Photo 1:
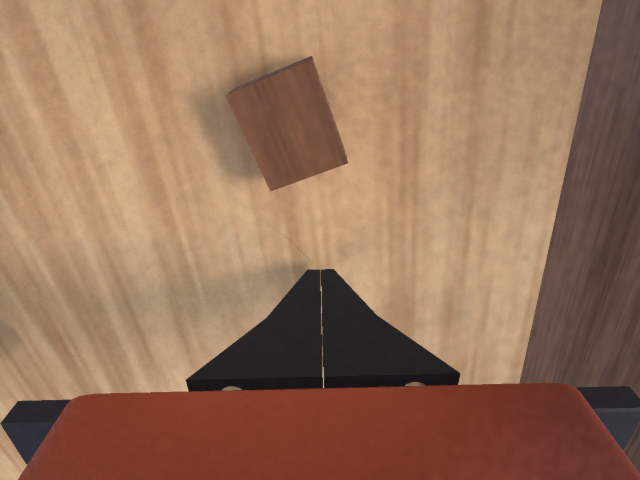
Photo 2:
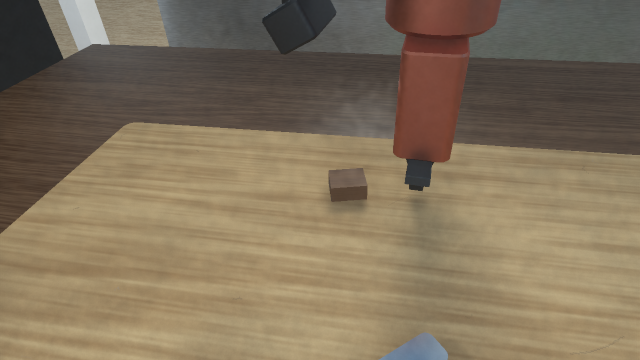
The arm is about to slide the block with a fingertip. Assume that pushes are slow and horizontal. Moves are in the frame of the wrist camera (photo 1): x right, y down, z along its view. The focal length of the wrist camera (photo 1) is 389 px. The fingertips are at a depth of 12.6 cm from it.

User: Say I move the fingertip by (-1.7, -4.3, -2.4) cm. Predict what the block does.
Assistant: It slides, and turns clockwise by about 40° (seen from above).

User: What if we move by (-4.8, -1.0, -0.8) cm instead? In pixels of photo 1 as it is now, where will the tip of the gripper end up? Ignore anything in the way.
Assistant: (161, 251)

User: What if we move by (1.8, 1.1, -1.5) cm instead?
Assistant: (384, 324)
